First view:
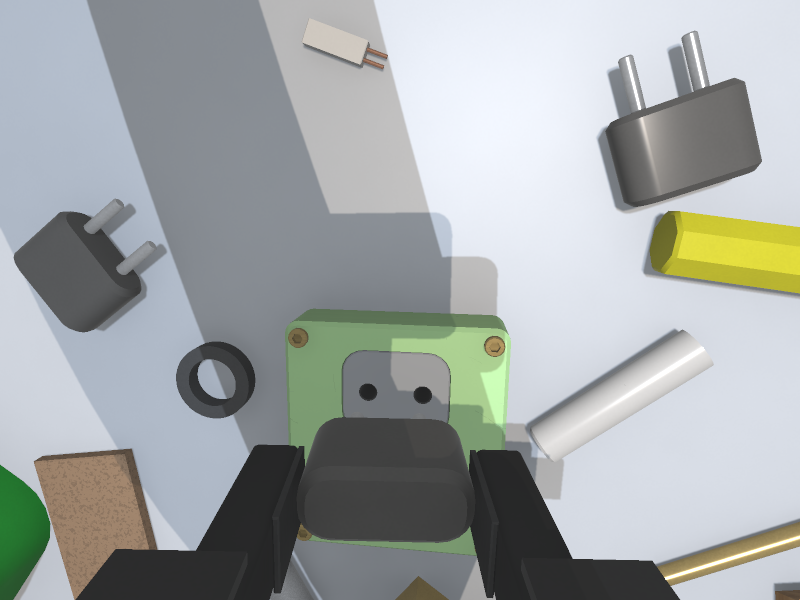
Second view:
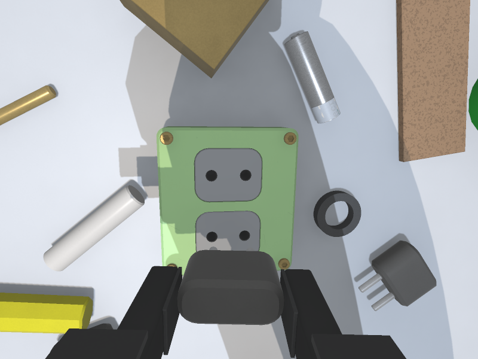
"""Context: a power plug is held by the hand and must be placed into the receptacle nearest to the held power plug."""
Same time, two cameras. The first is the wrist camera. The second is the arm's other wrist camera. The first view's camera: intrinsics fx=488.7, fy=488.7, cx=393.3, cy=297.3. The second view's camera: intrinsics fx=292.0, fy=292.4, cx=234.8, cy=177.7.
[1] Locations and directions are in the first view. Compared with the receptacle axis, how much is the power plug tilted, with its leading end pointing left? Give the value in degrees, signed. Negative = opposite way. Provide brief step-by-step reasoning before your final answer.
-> Leading end at (388, 418)
30 mm back along its center line: (386, 471)
If it were straight, that would be at (372, 470)
The difference has a component of 14.0 px right
At about 4.05 px/mm, that's 14.0 / 4.05 = 3.5 mm
Its back end leans asin(3.5 / 30) = 7° that way, so its leading end points left
So: 7
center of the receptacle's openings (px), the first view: (395, 393)
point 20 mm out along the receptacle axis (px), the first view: (387, 418)
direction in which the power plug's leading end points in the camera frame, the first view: [0.00, -0.20, 0.98]
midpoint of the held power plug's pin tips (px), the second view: (231, 250)
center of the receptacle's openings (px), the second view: (228, 236)
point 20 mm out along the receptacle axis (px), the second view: (232, 251)
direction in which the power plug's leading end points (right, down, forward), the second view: [0.00, -0.20, 0.98]
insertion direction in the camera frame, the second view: [-0.12, -0.21, 0.97]
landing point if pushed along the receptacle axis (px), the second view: (228, 235)
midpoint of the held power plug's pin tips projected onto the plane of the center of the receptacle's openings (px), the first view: (395, 394)
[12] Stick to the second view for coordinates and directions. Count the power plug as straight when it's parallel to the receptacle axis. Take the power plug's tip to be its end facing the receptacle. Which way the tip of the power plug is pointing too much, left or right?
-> It points too much to the right.
